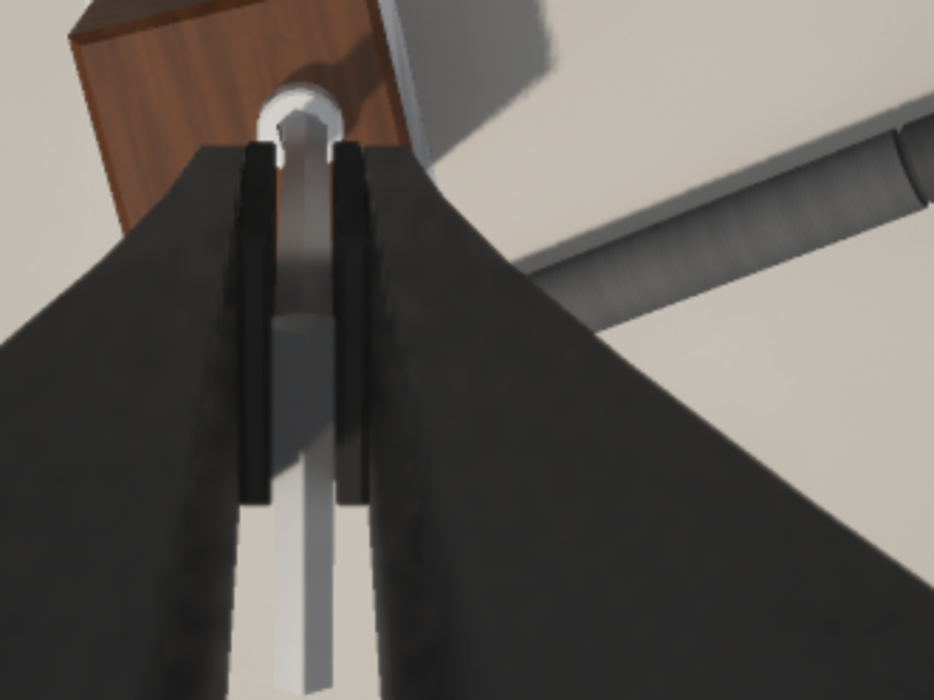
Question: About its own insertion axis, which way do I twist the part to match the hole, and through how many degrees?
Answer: Counterclockwise, through 14 degrees.
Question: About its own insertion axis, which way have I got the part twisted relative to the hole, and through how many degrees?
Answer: Clockwise, through 14 degrees.
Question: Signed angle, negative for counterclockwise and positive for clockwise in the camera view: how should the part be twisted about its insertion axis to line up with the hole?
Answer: -14°
